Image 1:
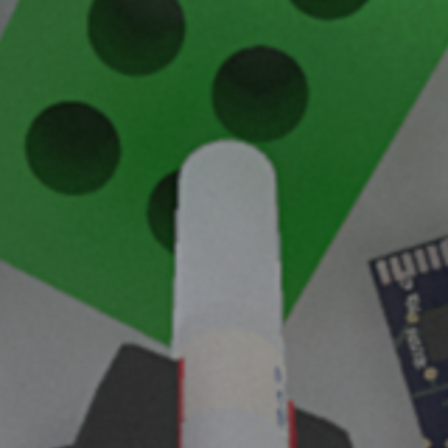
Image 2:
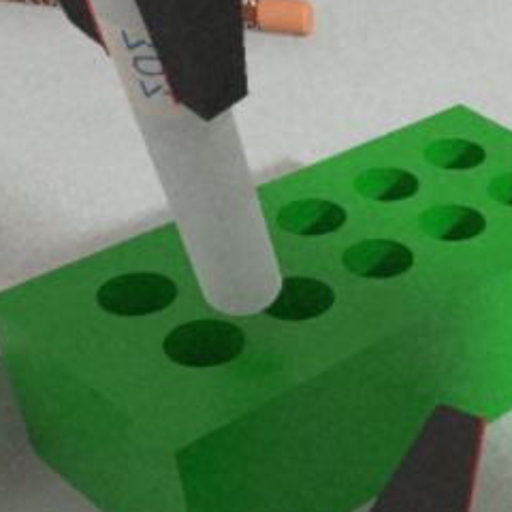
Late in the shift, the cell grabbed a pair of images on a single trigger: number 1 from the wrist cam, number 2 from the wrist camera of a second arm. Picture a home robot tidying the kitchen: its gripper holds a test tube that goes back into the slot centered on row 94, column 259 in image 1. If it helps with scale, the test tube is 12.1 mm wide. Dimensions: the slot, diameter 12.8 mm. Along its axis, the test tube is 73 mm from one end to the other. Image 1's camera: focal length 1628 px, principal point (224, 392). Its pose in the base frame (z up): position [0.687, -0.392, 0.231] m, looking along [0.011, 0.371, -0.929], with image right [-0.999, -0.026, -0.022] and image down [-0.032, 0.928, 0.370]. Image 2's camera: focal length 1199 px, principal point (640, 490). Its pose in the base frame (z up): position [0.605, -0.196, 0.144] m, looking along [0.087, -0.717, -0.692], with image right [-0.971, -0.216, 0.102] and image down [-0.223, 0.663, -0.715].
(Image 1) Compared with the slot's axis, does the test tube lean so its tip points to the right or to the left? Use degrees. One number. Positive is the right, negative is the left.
-1
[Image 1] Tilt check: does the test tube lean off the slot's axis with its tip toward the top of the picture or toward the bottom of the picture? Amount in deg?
16 deg up
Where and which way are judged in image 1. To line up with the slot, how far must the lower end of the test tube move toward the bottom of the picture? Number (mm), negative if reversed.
-9
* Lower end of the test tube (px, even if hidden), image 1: (227, 179)
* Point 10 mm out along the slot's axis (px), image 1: (259, 111)
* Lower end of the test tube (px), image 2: (243, 288)
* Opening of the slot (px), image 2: (295, 298)
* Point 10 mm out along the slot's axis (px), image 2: (289, 247)
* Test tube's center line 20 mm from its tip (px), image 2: (213, 199)
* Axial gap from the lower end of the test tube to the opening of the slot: 7 mm
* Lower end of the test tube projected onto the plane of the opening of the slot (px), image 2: (249, 325)
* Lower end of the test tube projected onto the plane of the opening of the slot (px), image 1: (228, 165)
